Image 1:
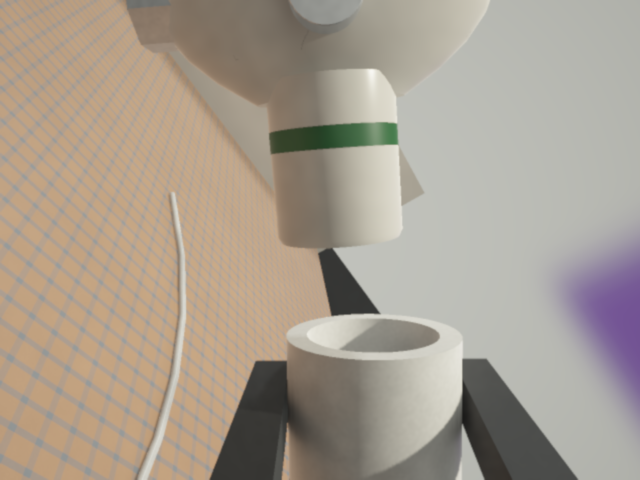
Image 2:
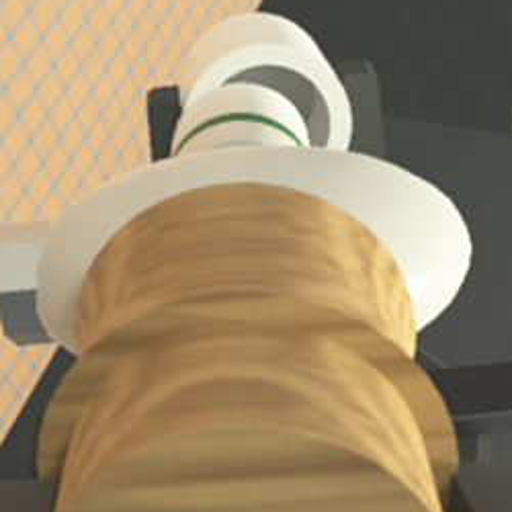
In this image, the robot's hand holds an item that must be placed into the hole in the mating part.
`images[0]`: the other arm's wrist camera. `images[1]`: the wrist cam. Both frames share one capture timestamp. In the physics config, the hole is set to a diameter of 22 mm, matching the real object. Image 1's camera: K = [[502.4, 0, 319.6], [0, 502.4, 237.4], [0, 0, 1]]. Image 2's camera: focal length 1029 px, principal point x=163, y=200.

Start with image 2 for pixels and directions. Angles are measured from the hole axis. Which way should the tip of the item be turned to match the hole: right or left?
Left
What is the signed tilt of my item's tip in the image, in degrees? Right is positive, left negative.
4°
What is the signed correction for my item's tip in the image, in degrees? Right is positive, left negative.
-4°
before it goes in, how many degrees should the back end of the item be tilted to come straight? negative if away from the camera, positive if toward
+4°
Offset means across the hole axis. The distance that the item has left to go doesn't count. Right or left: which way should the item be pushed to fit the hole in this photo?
It should be pushed to the right.
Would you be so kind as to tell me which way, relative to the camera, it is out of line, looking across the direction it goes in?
Toward the camera
